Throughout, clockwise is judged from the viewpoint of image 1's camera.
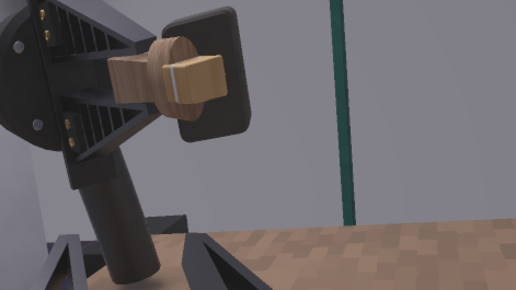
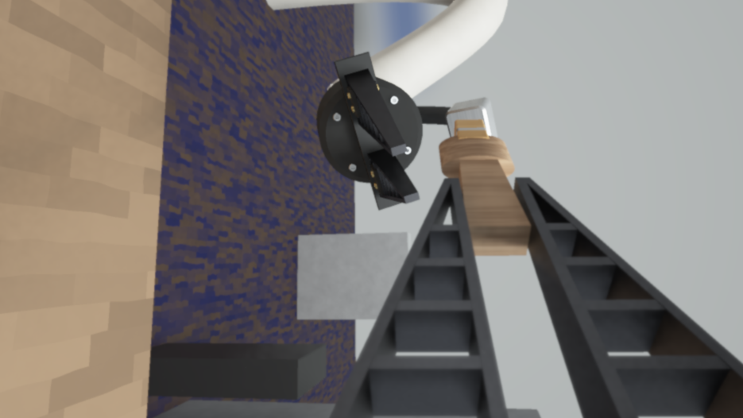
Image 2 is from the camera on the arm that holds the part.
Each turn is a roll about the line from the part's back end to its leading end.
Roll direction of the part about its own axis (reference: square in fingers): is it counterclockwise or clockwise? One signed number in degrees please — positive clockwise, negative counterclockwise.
0
